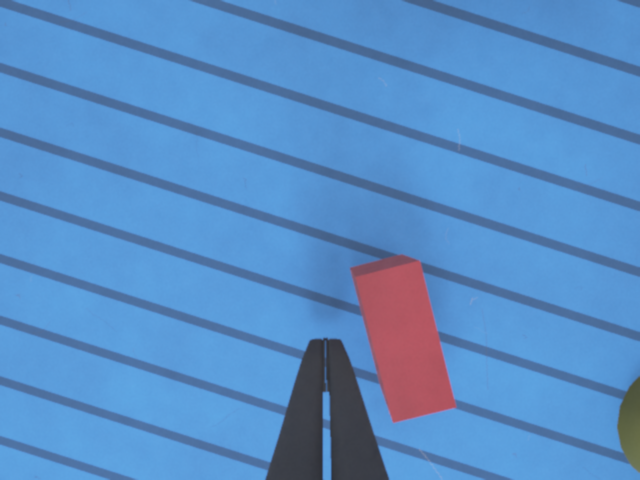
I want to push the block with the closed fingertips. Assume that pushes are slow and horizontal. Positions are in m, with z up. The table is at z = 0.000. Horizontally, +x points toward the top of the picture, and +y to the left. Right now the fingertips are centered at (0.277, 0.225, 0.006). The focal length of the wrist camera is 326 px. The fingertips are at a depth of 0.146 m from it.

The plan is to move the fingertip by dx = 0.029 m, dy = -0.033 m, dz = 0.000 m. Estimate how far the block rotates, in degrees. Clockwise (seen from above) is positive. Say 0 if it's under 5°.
43

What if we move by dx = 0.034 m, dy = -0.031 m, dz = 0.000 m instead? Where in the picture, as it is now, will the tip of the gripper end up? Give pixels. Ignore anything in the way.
(396, 266)
